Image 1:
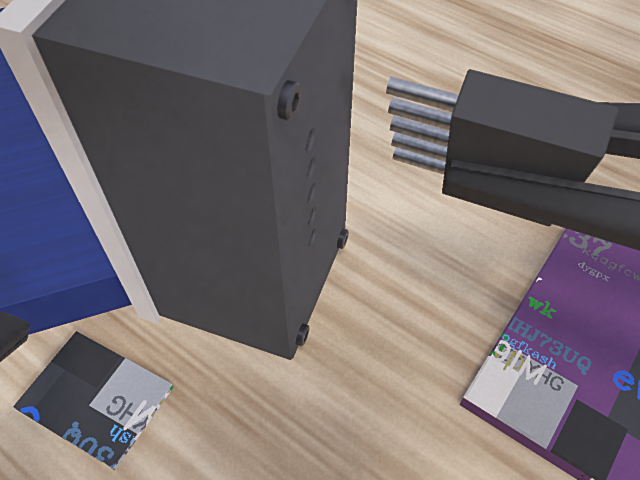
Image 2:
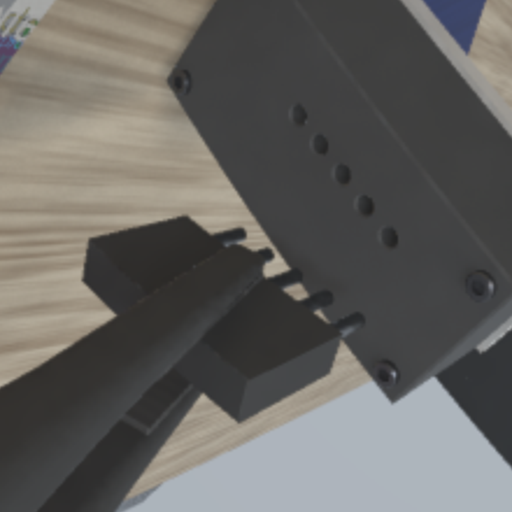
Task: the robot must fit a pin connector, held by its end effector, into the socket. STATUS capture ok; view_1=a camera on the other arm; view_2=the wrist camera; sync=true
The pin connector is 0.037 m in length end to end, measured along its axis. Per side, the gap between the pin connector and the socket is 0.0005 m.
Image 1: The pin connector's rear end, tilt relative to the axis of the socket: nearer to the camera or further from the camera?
nearer

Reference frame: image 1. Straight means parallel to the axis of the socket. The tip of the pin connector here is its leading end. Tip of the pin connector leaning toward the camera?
No

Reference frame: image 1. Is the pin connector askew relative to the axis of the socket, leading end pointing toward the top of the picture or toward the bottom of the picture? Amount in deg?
1.9 degrees up

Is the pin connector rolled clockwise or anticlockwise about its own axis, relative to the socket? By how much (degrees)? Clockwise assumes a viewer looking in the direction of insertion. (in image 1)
21.8 degrees anticlockwise

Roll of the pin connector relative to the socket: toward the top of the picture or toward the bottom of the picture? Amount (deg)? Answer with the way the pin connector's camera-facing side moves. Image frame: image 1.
21.8 degrees down

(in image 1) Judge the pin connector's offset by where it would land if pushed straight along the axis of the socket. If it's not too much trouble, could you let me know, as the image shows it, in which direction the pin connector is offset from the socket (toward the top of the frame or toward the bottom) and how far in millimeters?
Toward the top of the frame, 18.3 mm

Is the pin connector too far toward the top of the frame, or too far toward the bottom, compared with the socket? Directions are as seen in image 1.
Too far toward the top
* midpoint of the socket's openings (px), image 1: (311, 194)
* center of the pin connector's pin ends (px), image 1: (392, 123)
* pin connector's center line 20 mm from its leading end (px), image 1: (489, 150)
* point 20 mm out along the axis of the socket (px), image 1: (403, 220)
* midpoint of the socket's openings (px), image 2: (341, 174)
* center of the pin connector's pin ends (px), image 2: (297, 275)
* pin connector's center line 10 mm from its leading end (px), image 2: (263, 288)
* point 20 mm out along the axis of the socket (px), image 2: (273, 192)
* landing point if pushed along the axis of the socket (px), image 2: (335, 260)
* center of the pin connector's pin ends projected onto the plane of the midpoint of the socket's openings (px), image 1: (335, 108)
